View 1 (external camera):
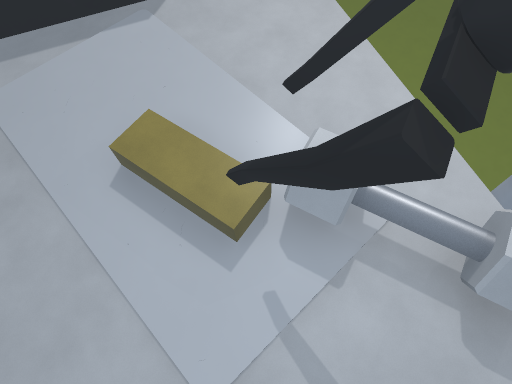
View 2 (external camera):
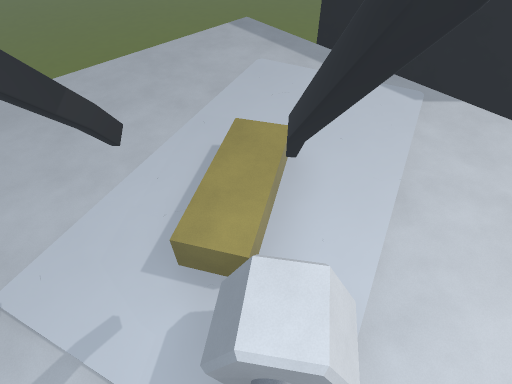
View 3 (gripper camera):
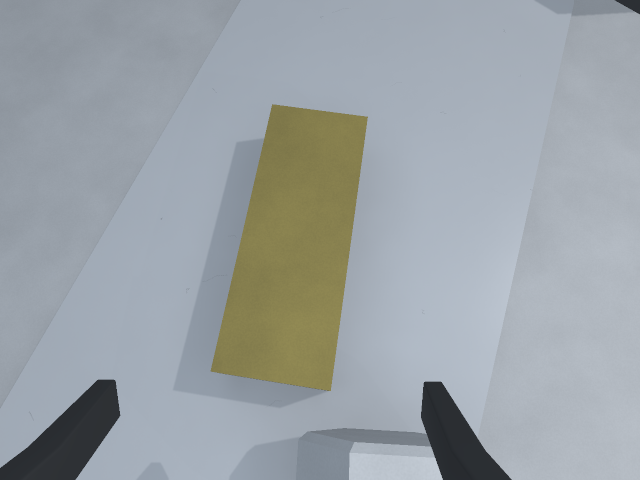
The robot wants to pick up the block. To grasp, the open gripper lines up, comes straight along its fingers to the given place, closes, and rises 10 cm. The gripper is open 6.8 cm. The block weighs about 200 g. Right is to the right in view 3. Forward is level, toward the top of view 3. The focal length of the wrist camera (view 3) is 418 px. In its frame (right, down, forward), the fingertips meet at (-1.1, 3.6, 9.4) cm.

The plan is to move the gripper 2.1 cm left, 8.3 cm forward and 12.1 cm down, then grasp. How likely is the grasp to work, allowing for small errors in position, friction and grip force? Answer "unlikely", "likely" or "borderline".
unlikely
